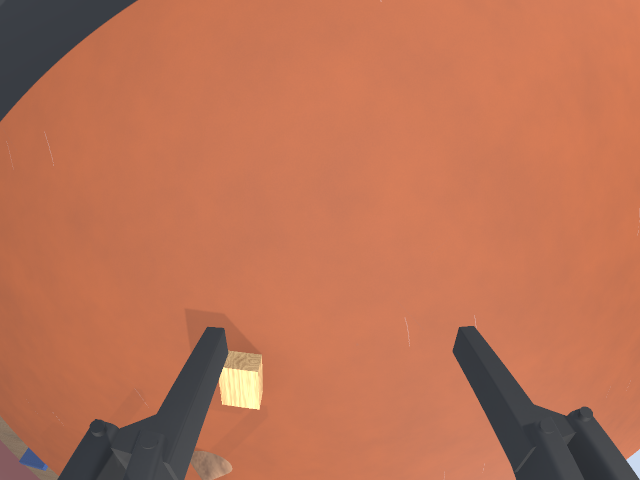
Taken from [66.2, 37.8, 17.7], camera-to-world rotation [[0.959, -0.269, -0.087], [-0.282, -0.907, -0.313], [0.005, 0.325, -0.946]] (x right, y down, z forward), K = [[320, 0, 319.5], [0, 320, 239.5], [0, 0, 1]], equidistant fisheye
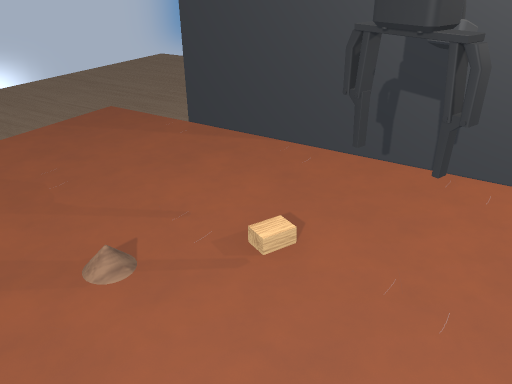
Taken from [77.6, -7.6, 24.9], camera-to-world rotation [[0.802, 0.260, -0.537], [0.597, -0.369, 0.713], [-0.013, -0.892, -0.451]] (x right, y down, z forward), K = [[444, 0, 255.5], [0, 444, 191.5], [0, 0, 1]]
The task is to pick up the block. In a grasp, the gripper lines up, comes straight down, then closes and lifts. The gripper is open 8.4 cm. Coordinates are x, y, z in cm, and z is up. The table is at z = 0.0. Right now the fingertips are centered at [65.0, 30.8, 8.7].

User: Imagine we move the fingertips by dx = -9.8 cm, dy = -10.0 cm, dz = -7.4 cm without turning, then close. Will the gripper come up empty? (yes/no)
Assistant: yes

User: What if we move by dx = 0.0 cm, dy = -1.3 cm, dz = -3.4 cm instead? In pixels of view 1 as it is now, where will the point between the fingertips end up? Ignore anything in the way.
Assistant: [346, 321]
